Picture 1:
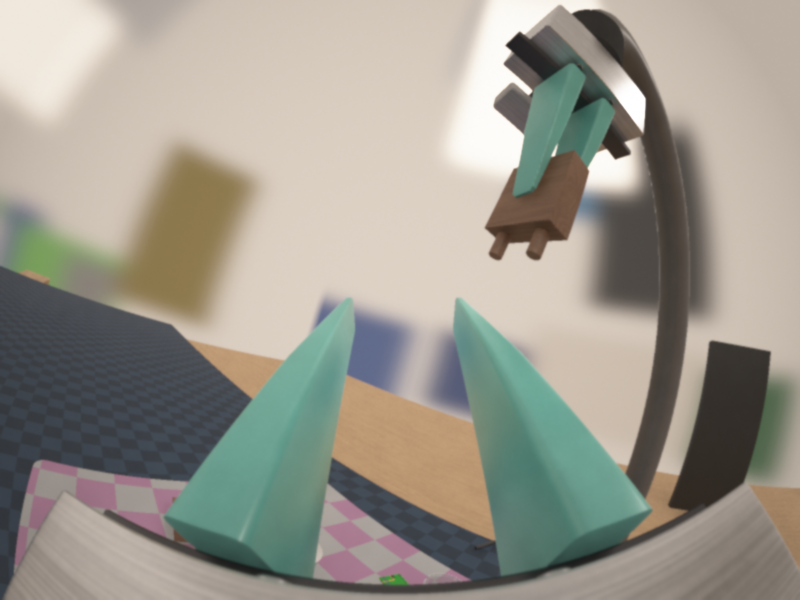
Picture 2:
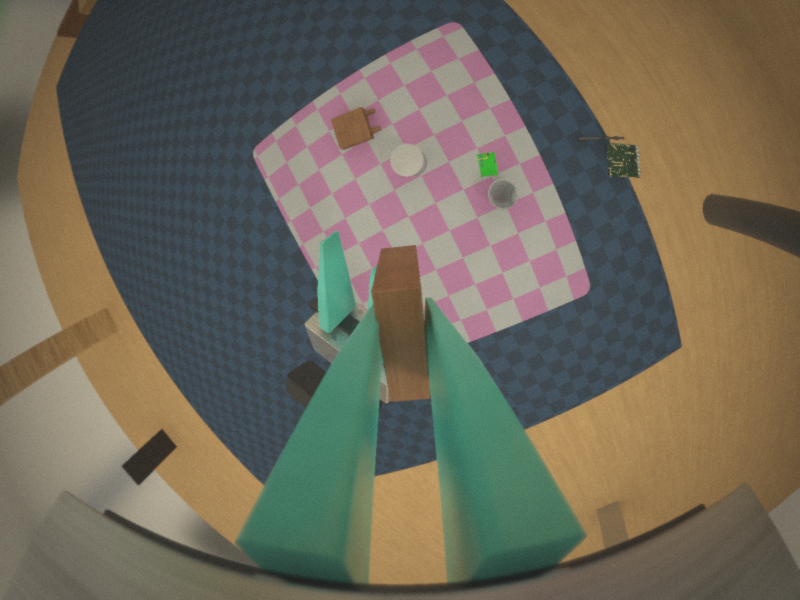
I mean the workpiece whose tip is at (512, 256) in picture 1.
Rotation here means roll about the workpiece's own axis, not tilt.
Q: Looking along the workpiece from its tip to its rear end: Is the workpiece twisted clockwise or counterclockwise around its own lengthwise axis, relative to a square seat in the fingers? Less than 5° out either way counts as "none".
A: Clockwise

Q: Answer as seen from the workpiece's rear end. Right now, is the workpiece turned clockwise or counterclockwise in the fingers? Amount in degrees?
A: 7° counterclockwise

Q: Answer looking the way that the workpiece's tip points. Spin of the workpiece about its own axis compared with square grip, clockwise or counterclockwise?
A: Counterclockwise
